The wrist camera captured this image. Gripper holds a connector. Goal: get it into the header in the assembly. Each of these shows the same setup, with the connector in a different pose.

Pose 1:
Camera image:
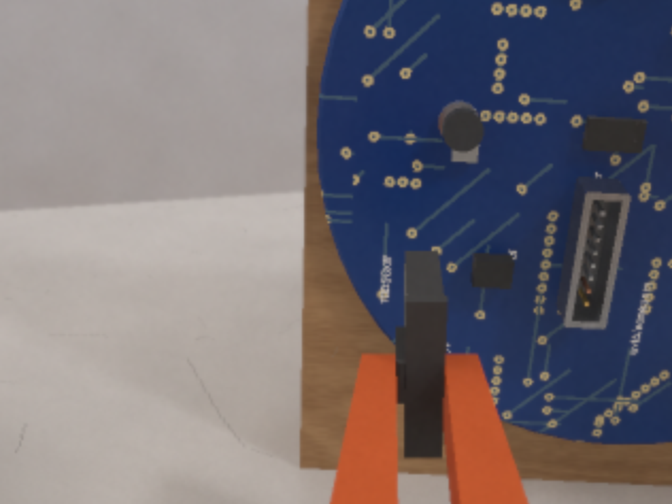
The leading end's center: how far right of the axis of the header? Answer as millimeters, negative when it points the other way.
-30
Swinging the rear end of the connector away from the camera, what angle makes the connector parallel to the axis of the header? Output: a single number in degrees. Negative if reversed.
0.0

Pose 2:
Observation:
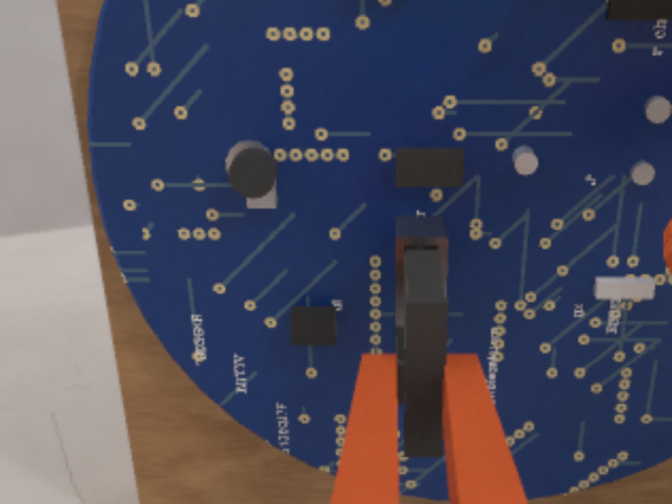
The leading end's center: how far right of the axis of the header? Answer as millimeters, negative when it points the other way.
0
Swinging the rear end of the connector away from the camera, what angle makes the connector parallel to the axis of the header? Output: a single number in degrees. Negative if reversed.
0.0

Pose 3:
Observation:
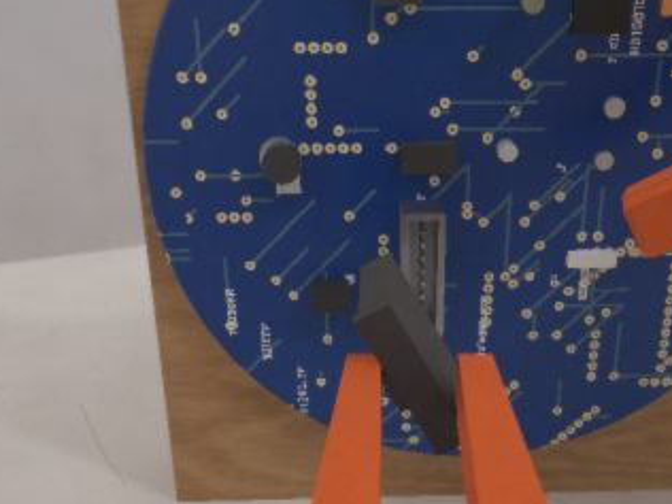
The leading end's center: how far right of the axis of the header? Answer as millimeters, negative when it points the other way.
-3
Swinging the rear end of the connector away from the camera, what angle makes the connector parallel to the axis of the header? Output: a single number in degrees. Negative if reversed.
-3.0

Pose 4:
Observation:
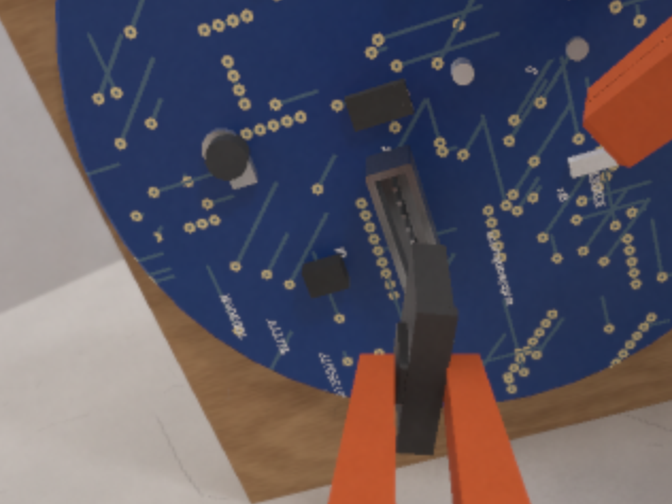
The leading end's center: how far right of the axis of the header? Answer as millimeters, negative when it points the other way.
1
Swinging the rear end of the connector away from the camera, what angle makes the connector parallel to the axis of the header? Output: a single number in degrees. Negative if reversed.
-4.2

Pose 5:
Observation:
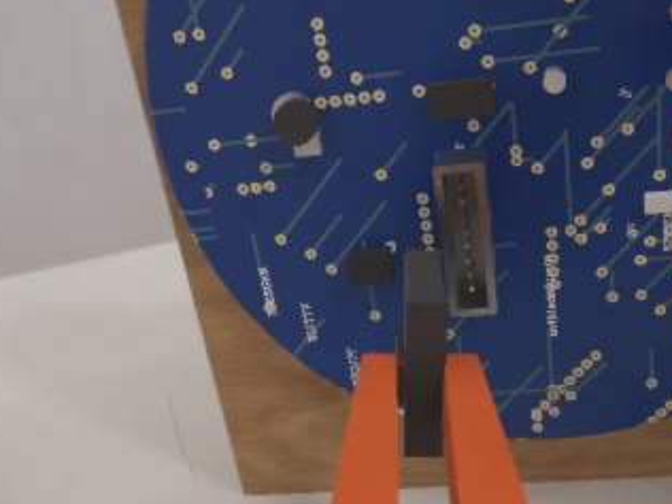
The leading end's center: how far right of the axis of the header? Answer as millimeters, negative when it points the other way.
-5
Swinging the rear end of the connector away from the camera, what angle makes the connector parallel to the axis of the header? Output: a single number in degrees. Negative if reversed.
-0.2

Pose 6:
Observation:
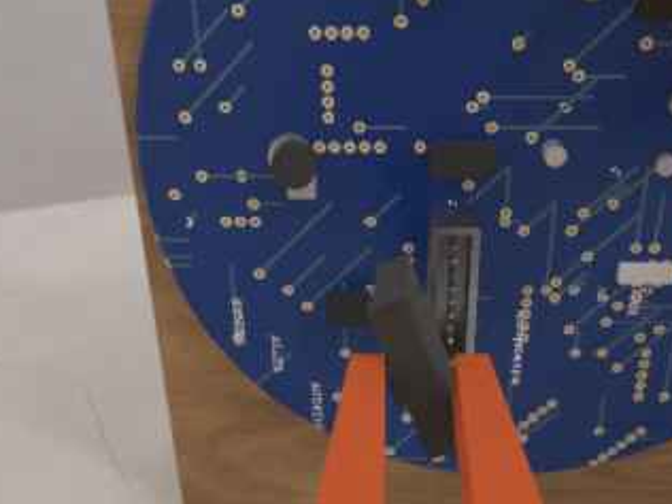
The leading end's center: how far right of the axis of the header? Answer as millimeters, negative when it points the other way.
-6
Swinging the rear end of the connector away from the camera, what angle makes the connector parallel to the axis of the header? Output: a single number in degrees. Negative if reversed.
7.1

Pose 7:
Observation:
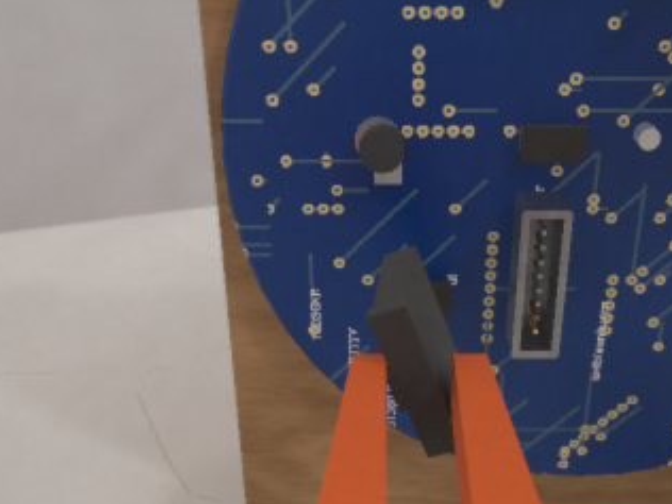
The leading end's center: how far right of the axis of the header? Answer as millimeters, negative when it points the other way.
-18
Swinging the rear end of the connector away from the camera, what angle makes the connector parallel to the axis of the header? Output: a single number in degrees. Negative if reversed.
-2.2

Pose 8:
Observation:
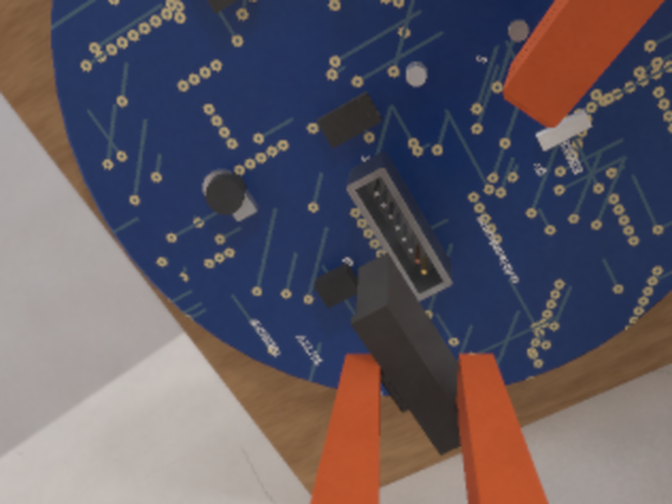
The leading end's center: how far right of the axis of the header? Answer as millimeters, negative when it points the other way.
2
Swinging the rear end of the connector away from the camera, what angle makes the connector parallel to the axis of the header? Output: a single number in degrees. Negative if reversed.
1.4
